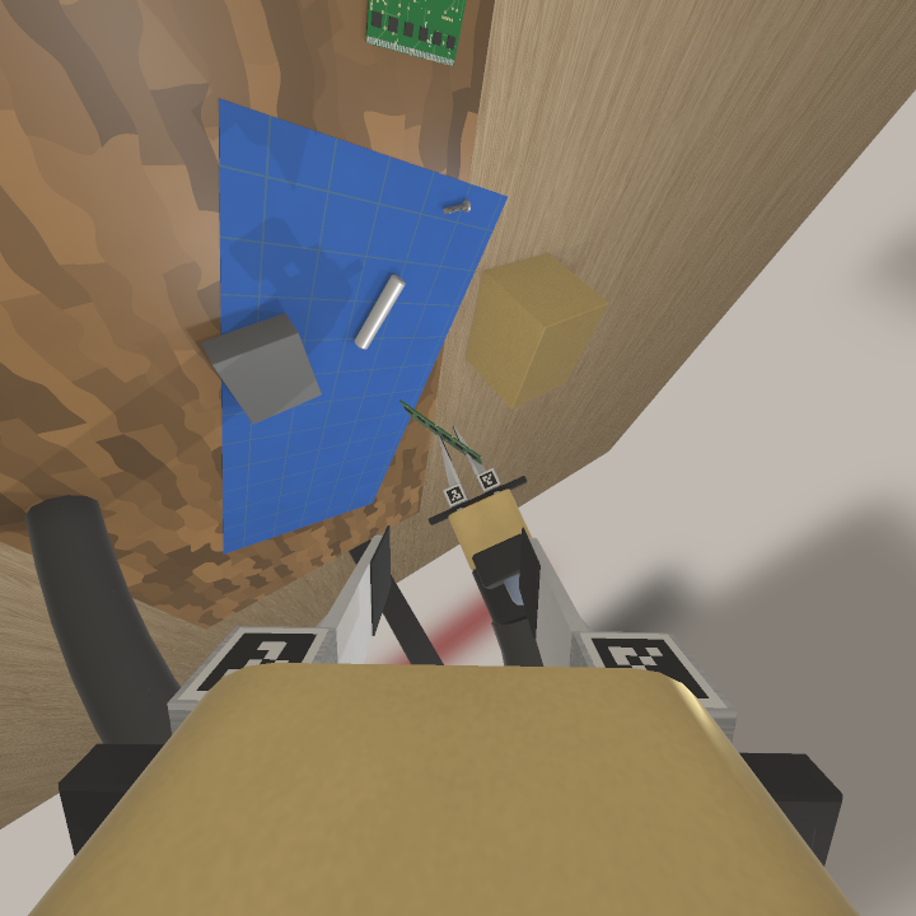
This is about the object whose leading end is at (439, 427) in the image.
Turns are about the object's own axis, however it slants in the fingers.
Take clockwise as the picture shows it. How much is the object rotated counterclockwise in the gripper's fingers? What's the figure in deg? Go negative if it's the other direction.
30
